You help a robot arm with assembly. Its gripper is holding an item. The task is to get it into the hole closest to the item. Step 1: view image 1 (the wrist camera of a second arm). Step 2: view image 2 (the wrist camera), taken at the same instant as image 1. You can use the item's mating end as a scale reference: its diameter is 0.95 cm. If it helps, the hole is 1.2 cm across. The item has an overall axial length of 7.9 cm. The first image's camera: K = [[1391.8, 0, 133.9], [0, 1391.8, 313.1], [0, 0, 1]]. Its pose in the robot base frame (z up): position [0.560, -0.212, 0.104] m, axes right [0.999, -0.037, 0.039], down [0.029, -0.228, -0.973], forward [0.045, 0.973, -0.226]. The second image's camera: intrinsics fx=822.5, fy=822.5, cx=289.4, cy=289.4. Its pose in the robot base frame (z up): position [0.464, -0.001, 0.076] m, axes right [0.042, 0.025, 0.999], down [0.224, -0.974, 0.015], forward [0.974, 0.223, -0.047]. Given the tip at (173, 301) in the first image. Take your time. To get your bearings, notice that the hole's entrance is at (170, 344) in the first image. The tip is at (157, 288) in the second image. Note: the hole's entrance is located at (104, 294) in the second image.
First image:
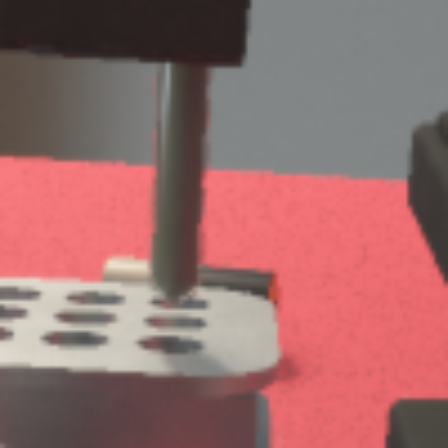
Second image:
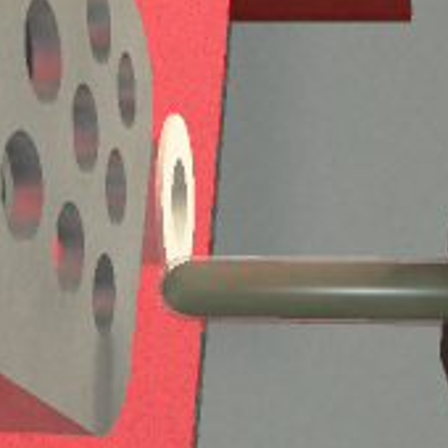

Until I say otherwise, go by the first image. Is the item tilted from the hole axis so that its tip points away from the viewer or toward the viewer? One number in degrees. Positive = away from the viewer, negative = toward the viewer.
-0.1
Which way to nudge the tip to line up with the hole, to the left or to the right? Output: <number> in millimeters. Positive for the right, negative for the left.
-0.2
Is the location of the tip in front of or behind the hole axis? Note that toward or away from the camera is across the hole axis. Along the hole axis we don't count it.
Behind
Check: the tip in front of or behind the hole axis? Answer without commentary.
Behind
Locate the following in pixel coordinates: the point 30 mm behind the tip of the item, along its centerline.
(181, 129)
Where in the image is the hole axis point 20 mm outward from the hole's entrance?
(175, 232)
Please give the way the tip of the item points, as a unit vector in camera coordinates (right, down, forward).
[-0.04, 0.97, 0.22]
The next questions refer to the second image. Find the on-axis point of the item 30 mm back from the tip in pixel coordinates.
(367, 291)
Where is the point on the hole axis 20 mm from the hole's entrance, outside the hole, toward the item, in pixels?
(244, 297)
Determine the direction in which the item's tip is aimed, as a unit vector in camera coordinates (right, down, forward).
[-1.00, -0.01, 0.05]
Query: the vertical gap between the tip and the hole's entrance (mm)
7.5 mm
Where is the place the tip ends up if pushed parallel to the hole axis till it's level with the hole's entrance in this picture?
(105, 287)
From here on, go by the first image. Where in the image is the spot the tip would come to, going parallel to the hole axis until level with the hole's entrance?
(171, 343)
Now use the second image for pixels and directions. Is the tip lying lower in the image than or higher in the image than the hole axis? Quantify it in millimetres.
Higher, 1.1 mm
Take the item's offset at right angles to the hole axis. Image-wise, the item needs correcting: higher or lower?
Lower
